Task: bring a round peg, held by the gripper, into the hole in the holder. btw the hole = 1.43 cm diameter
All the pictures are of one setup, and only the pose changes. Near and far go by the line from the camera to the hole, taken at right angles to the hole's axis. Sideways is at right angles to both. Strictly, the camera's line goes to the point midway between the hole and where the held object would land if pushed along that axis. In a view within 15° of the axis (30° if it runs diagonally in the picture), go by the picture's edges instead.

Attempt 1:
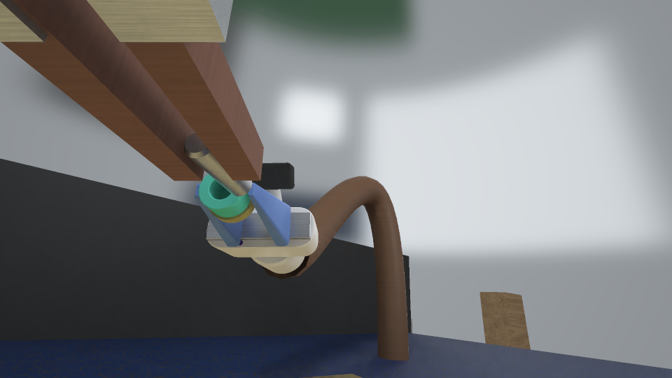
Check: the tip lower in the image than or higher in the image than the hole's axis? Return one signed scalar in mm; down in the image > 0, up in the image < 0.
1.3
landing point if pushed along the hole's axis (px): (244, 190)
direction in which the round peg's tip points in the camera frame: [0.09, 0.38, 0.92]

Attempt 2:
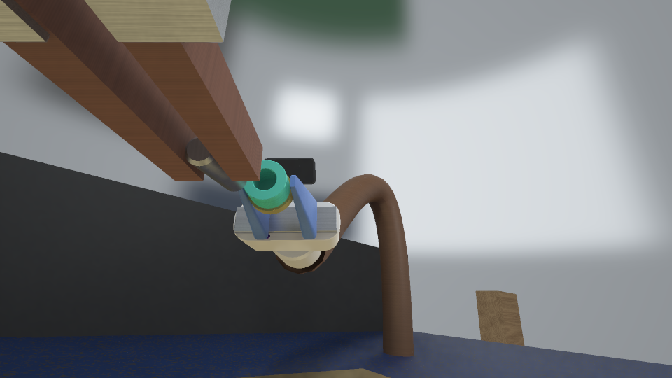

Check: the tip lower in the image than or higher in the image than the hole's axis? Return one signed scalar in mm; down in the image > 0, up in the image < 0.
4.1
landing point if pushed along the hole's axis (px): (239, 185)
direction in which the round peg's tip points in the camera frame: [-0.02, 0.25, 0.97]

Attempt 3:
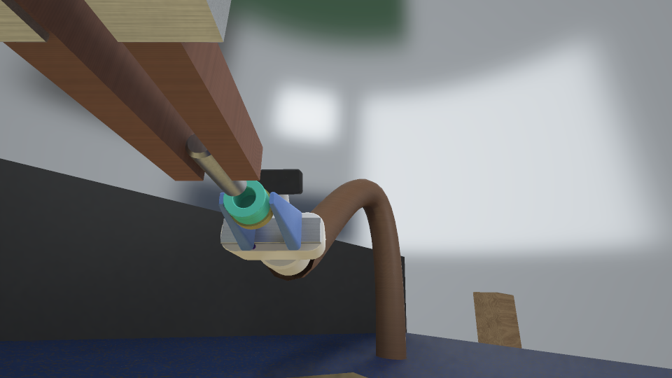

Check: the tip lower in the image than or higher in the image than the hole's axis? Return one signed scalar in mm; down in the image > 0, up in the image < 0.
0.0
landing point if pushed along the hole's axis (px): (244, 197)
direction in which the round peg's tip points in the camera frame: [-0.01, 0.38, 0.93]

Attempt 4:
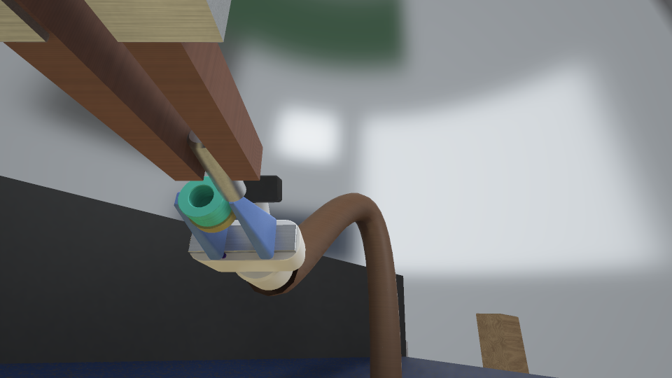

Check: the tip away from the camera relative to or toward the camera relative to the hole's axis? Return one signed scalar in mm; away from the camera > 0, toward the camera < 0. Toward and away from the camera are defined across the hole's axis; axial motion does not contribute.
-15.4
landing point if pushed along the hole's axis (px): (237, 197)
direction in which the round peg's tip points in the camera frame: [0.00, 0.54, 0.84]

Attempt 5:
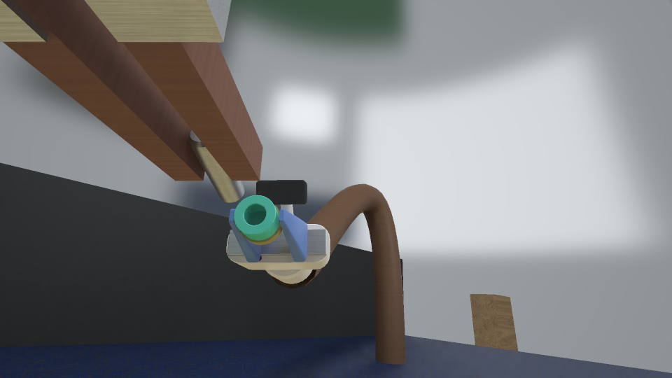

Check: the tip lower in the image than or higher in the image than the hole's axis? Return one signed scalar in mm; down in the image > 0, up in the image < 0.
-4.4
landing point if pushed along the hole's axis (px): (244, 207)
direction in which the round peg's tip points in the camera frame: [-0.03, 0.56, 0.83]

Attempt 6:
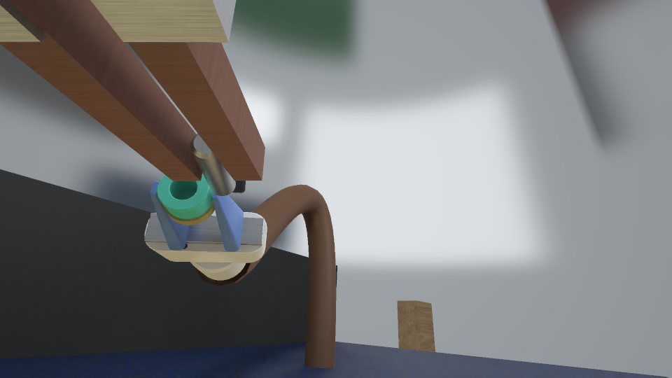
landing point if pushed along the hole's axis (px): (224, 188)
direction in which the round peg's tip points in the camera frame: [-0.21, 0.37, 0.91]
